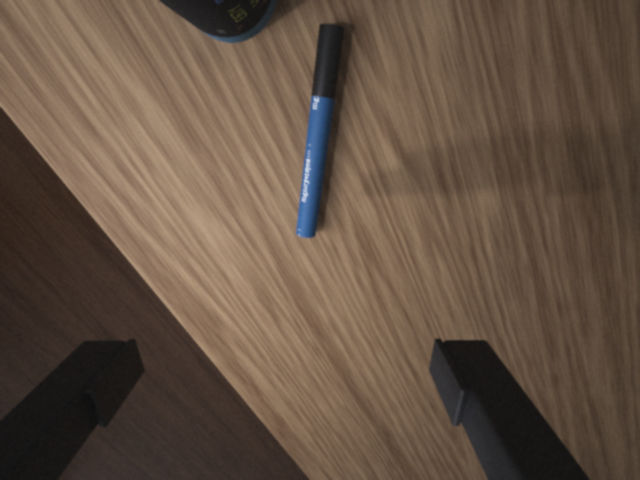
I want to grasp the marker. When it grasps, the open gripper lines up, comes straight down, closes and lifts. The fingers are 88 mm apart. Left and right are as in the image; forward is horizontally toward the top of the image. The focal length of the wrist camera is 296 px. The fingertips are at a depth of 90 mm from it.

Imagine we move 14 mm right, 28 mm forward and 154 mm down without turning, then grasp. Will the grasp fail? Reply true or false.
false

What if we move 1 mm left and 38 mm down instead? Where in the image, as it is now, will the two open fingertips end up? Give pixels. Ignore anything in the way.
(188, 287) and (396, 286)

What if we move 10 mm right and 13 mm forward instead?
(164, 319) and (471, 318)

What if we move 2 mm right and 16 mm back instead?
(157, 392) and (429, 392)

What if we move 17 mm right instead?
(197, 354) and (487, 353)

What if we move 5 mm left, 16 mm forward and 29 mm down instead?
(159, 263) and (396, 262)

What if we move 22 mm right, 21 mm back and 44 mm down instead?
(251, 319) and (439, 319)

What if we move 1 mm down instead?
(142, 352) and (430, 352)

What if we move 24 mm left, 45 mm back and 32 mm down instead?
(149, 378) and (340, 377)
